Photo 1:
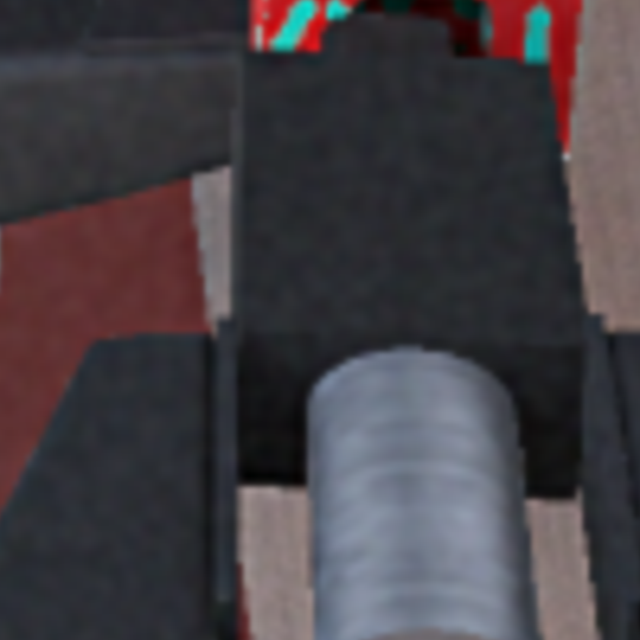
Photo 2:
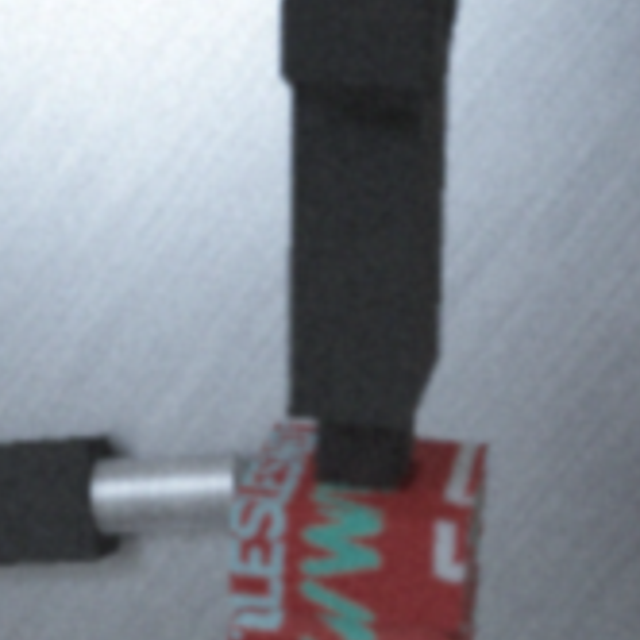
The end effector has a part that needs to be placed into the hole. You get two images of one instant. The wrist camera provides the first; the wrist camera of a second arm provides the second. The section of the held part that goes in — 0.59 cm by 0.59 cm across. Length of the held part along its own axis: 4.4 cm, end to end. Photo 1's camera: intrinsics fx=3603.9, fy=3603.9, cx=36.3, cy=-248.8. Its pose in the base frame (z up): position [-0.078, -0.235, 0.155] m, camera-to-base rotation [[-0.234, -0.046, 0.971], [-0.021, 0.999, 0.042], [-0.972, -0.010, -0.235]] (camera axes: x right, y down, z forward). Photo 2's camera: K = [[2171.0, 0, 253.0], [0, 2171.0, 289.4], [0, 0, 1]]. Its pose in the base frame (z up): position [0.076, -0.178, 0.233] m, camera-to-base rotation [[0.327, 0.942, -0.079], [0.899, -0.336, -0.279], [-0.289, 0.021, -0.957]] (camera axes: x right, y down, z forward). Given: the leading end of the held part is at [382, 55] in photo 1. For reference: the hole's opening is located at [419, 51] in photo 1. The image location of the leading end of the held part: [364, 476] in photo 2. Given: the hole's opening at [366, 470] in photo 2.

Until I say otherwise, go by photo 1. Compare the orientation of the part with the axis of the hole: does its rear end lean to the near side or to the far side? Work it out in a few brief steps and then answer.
If it were straight, the part would be seen about 33° from end-on
It's seen about 31° from end-on
Its rear end leans 33 - 31 = 2° to the near side, so its leading end points to the far side
Answer: near side

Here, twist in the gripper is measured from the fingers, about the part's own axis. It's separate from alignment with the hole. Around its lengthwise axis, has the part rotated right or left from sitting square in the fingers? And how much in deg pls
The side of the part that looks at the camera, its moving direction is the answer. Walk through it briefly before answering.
Across its leading end, its midline runs from [334, 53] to [430, 57]
Square in the fingers, that would run from [334, 56] to [430, 55]
So it's rolled about 4° right
Answer: 4° right

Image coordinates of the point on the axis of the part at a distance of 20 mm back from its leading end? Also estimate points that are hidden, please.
[402, 308]

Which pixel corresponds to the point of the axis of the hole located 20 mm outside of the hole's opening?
[443, 317]

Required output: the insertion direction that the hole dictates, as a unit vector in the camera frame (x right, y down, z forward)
[0.04, -0.47, 0.88]

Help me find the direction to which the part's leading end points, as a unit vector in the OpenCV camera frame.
[0.05, -0.45, 0.89]

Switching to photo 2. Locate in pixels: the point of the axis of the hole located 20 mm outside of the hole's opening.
[384, 166]

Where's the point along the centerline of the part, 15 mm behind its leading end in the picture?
[369, 248]

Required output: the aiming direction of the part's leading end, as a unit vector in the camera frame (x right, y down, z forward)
[-0.01, 0.96, 0.28]

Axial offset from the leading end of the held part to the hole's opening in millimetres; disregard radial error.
0.2 mm

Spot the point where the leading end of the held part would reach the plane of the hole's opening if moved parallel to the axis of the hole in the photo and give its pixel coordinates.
[364, 480]

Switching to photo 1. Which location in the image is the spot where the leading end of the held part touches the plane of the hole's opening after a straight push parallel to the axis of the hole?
[382, 53]
